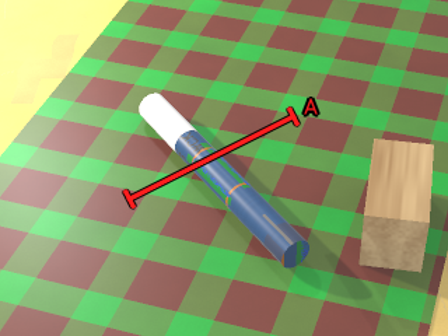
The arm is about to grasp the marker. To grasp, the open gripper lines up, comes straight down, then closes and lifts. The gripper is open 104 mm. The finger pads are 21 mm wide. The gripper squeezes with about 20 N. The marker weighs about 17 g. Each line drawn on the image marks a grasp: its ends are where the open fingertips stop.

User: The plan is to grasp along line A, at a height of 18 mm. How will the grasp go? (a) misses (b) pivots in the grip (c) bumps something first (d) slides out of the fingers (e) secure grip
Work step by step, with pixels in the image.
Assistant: Open fingertips: [129, 199] and [293, 116]
Way in: clear.
Between the pads: nothing. They close 2 mm short of it.
Answer: a
